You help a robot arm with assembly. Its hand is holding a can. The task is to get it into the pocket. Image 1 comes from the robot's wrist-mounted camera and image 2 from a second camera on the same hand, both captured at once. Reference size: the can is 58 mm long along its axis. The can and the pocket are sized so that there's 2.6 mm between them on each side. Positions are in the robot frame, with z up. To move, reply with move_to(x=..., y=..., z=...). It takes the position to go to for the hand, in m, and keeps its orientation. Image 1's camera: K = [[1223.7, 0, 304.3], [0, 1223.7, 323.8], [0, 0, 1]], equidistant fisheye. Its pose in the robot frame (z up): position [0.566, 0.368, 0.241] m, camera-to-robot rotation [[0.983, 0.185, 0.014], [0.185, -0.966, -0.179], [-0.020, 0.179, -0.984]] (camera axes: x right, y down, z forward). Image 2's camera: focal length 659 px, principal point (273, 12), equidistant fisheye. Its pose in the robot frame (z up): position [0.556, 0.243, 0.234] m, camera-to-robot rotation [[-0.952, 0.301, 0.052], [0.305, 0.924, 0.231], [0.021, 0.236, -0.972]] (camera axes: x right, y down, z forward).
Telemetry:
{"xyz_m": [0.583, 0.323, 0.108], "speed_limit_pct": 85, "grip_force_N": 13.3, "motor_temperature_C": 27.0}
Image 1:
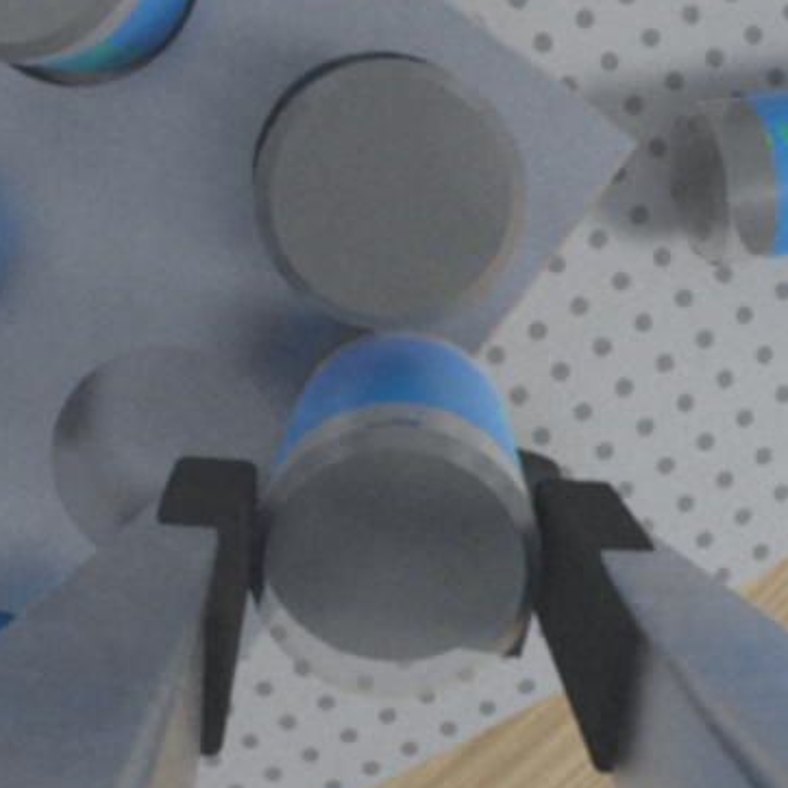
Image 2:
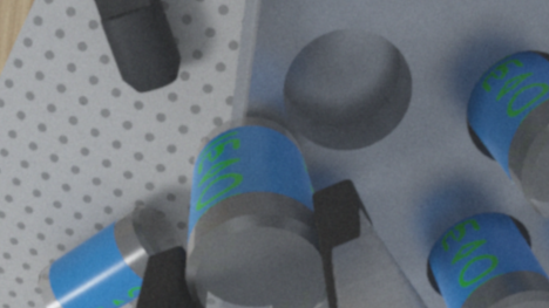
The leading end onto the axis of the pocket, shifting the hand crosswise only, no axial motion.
move_to(x=0.550, y=0.311, z=0.108)
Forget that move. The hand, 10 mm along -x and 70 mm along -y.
move_to(x=0.573, y=0.253, z=0.108)
